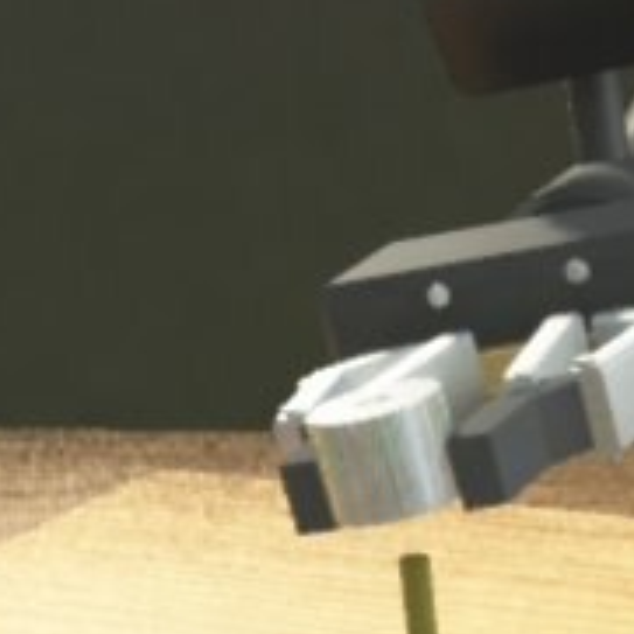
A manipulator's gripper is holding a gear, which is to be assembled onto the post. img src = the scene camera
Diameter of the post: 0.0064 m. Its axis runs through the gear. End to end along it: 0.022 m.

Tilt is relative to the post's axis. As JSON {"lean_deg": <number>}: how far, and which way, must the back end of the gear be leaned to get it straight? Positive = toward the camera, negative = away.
{"lean_deg": 4}
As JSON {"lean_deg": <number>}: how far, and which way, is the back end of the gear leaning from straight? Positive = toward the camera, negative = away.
{"lean_deg": -4}
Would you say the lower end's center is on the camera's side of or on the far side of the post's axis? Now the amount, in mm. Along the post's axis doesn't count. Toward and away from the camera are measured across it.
0.3 mm to the camera's side
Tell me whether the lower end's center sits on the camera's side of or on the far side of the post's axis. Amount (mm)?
0.3 mm to the camera's side
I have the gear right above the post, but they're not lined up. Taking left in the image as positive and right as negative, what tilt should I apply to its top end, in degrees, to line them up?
-9°
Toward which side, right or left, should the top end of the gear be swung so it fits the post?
right
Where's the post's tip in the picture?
[413, 557]
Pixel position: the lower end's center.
[401, 503]
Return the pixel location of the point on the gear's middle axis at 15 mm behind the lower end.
[381, 432]
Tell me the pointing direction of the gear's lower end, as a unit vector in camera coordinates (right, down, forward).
[0.21, 0.93, 0.30]
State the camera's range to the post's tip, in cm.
49.0 cm
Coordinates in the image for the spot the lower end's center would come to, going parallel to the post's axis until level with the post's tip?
[408, 559]
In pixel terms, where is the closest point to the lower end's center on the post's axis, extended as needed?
[407, 502]
